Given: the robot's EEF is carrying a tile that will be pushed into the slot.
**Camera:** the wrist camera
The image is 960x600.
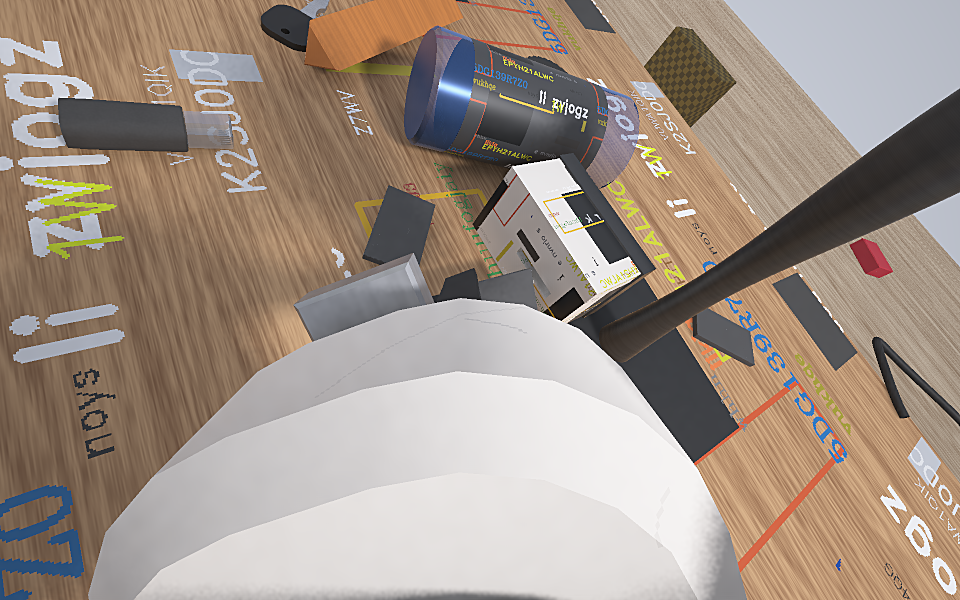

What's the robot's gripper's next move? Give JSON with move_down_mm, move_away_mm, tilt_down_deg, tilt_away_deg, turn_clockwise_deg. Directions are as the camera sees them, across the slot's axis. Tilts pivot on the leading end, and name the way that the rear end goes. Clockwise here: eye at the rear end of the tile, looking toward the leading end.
{"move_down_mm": -8.8, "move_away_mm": 1.7, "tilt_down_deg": 4, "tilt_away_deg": -2, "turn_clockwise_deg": -30}

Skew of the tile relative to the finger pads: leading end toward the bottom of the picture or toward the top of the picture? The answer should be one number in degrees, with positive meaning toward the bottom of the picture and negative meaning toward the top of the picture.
+12.9

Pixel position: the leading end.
(533, 295)

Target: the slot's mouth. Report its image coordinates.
(533, 272)

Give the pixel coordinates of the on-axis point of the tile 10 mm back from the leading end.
(514, 301)

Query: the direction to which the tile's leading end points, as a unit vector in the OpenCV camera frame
[0.81, -0.23, 0.54]

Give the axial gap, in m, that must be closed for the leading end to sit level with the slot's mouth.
0.0062 m

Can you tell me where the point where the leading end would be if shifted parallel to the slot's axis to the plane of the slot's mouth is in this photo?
(543, 291)

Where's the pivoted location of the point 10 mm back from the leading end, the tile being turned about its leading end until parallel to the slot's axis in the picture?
(515, 302)
